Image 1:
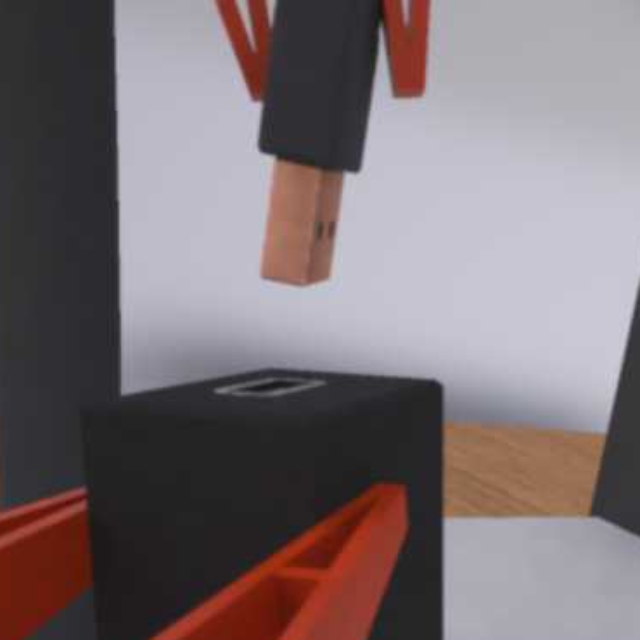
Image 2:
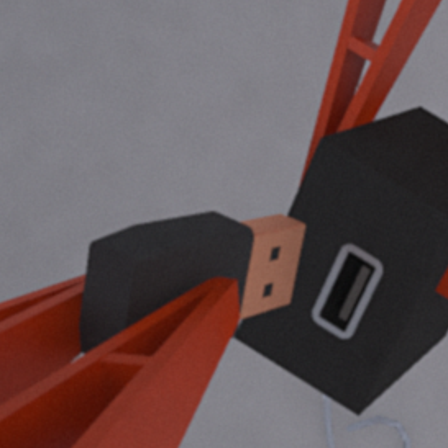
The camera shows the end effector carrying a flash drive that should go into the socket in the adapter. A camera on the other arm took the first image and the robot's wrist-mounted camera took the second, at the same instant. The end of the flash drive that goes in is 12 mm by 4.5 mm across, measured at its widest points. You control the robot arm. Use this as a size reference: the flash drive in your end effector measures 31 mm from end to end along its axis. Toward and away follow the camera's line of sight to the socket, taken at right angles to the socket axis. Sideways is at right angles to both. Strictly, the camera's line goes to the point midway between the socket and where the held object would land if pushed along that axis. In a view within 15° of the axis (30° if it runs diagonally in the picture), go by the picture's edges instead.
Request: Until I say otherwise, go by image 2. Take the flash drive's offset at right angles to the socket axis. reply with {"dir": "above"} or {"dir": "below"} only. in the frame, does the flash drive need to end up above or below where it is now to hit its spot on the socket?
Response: {"dir": "below"}

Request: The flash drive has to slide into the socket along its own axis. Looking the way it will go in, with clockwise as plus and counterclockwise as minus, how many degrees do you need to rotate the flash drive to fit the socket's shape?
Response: +13°

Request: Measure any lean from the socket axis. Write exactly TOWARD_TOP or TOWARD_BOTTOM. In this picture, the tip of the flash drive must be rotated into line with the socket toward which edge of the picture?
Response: TOWARD_TOP

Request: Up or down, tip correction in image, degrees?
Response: Up 8°

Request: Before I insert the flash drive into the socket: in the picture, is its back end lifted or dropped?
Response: Lifted

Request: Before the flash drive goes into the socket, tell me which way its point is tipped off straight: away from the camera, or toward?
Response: Toward

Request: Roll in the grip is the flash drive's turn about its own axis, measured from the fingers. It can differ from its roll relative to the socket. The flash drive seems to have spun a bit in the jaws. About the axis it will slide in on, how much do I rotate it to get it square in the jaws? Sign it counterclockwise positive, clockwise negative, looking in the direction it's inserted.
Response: 14°

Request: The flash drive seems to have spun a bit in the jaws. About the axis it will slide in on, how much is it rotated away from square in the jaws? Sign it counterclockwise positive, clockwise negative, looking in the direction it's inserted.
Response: -14°
